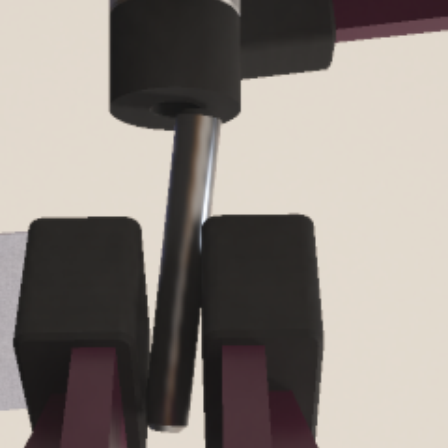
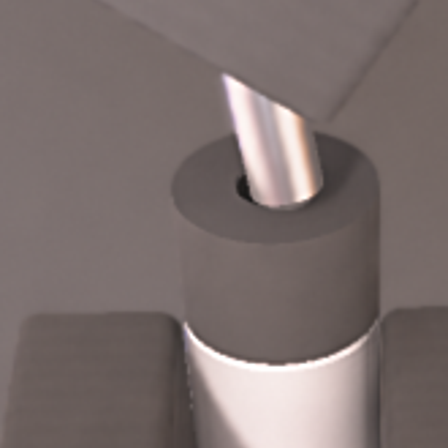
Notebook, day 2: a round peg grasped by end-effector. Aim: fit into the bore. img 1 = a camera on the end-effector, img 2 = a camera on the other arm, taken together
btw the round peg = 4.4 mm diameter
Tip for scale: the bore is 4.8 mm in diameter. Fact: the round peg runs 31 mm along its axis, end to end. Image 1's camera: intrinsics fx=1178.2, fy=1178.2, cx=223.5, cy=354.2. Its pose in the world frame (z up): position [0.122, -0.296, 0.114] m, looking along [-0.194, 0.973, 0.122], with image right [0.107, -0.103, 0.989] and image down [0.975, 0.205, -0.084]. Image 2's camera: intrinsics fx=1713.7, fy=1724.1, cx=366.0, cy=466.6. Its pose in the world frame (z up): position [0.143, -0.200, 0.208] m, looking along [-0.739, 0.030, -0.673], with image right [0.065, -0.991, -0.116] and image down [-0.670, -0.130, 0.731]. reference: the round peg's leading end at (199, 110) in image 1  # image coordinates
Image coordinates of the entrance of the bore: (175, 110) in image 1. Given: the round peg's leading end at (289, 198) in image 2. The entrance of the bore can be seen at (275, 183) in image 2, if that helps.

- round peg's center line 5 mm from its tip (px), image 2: (272, 122)
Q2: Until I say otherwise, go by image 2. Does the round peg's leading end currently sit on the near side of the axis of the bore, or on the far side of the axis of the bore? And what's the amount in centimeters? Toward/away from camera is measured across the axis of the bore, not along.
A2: near side, 0.25 cm
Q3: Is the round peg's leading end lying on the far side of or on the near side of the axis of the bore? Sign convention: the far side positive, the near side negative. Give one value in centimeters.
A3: -0.25
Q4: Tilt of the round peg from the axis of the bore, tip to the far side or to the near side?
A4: near side
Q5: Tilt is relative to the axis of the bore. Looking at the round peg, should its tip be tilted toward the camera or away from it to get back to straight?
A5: away
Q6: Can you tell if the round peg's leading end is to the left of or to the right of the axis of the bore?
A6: right
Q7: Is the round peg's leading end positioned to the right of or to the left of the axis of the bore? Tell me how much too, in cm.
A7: right, 0.08 cm
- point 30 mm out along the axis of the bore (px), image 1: (177, 417)
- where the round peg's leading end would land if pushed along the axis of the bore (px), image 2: (290, 205)
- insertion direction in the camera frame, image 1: [-0.01, -0.99, 0.12]
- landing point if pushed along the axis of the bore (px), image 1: (199, 106)
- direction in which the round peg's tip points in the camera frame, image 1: [0.11, -0.99, -0.05]
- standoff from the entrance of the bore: 0.05 cm
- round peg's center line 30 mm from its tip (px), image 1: (166, 418)
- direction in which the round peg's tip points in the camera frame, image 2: [0.17, 0.80, 0.57]
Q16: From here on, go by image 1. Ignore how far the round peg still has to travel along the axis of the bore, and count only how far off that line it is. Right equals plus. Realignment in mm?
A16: -2.4 mm
